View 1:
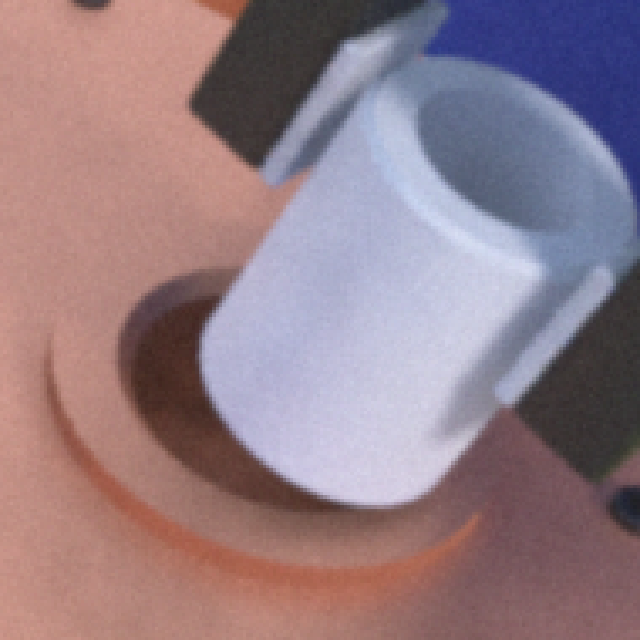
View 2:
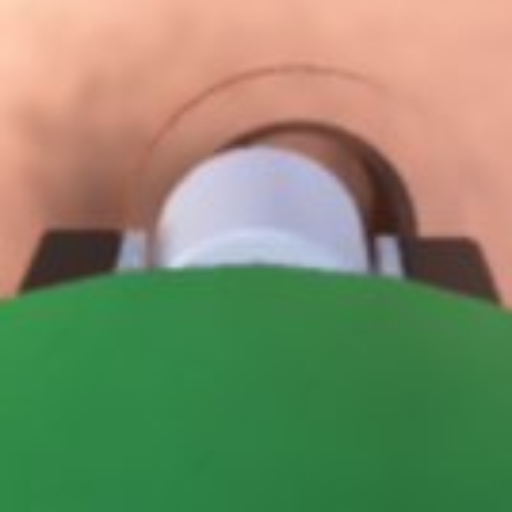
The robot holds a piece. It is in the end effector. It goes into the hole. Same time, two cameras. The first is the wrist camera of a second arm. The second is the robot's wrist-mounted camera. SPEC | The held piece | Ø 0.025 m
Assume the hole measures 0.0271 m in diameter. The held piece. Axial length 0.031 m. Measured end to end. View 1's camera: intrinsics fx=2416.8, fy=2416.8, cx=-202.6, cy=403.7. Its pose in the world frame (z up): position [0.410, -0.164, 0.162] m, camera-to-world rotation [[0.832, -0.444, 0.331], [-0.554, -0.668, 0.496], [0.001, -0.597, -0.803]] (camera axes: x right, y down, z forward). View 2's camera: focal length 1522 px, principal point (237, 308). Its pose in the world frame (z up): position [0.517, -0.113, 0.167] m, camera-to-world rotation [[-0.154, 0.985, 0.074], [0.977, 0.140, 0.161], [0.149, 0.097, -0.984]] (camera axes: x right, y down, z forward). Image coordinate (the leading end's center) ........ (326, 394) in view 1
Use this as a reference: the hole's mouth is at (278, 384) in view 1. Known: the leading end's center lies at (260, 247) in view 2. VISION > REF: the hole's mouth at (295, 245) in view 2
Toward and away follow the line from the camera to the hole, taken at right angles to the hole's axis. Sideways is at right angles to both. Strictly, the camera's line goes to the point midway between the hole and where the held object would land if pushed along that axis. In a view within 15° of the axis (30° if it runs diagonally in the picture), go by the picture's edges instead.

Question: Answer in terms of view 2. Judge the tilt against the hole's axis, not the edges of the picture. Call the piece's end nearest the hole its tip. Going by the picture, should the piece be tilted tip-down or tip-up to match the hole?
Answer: tip-down
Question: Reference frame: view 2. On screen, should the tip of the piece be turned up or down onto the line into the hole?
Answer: down
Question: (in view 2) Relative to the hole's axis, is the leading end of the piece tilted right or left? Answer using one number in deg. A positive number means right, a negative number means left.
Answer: 8
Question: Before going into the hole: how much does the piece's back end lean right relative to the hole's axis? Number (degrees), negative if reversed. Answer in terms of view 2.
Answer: -8
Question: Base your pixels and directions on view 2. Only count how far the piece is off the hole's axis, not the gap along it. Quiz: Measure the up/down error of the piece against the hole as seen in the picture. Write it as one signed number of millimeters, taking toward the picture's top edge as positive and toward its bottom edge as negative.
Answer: +1 mm
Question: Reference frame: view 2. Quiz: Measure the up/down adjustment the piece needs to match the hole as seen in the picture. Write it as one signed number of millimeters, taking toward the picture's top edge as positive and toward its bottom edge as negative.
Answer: -1 mm
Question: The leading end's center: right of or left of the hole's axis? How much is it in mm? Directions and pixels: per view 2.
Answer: Left, 5 mm
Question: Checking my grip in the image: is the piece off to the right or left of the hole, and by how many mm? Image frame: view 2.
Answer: Left, 5 mm
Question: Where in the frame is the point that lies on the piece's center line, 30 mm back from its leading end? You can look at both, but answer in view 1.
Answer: (498, 168)
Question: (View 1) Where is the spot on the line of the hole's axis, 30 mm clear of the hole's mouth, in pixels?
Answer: (381, 145)
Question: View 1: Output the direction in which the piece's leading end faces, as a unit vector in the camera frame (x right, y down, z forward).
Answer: [-0.31, 0.62, 0.72]
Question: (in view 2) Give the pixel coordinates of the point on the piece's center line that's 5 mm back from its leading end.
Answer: (259, 261)
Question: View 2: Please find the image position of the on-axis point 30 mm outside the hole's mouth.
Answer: (340, 309)
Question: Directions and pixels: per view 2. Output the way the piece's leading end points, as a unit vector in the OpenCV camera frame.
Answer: [0.02, -0.36, 0.93]
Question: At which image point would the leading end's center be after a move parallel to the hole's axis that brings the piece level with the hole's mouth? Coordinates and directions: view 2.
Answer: (256, 241)
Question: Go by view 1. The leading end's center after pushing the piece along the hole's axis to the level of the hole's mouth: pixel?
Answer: (315, 419)
